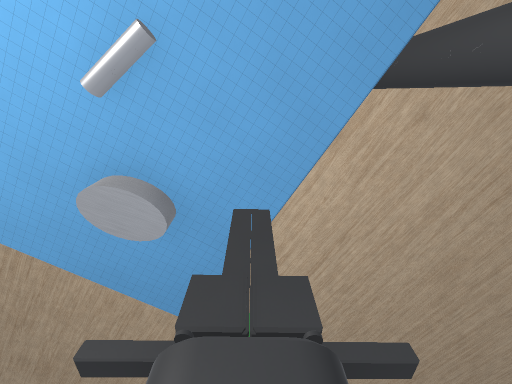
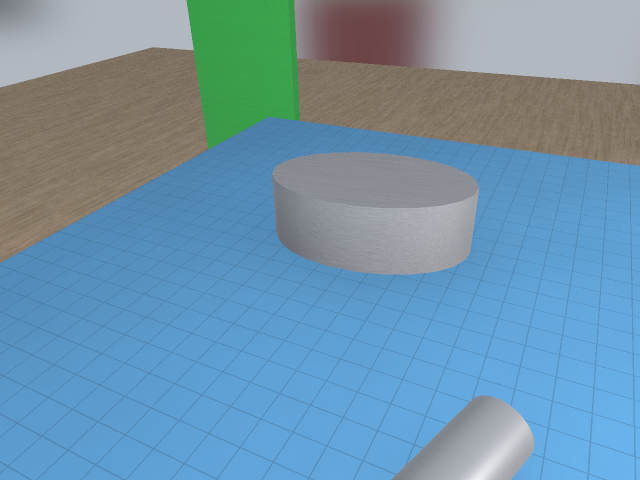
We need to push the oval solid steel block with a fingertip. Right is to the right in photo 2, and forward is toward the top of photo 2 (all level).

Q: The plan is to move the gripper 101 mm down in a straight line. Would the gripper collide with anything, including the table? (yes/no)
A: no
